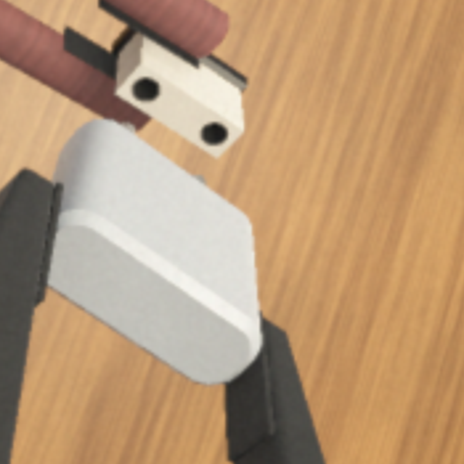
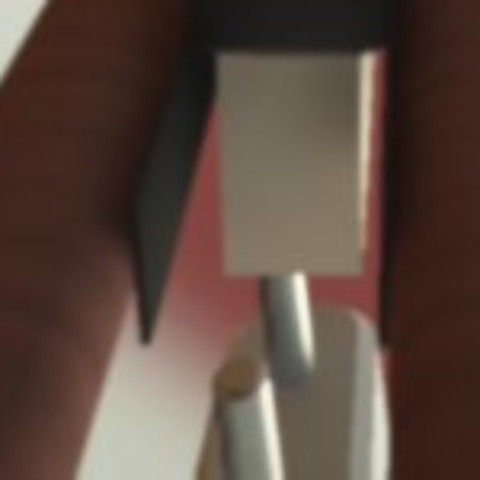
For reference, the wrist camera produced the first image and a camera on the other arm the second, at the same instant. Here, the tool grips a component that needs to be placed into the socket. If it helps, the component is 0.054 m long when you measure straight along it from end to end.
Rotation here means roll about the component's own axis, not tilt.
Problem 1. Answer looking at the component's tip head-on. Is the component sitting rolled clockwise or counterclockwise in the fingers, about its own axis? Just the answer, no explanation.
clockwise

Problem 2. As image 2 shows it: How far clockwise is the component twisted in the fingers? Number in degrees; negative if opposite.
+2
